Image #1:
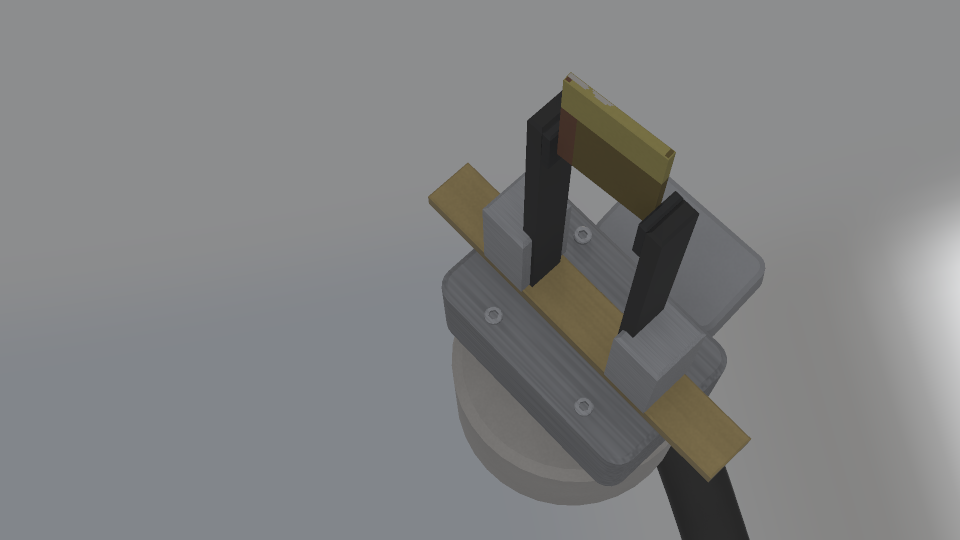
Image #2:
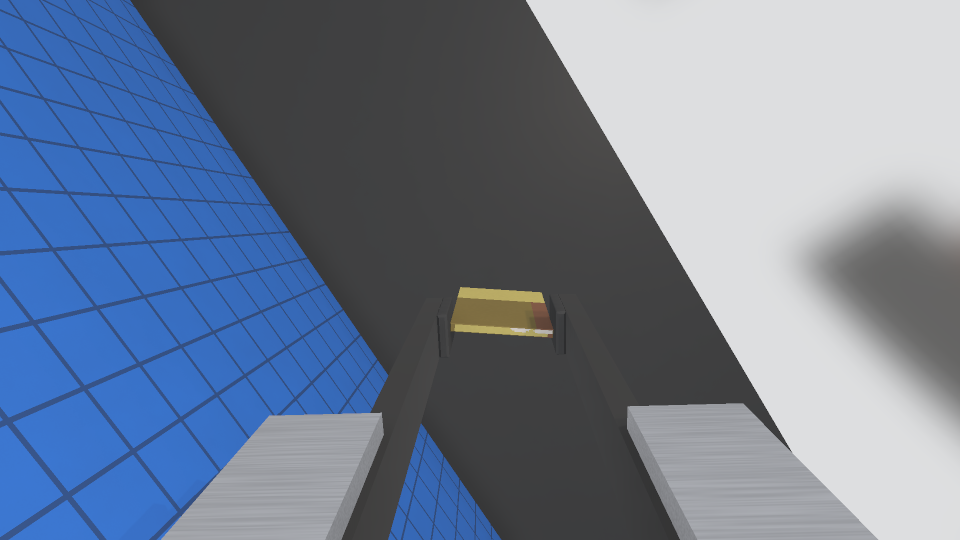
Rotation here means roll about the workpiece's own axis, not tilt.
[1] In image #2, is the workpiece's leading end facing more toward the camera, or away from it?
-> Away
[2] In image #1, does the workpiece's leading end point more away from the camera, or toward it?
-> Toward
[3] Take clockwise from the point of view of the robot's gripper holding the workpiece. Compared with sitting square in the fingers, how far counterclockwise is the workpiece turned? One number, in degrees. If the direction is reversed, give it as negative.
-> -5.6
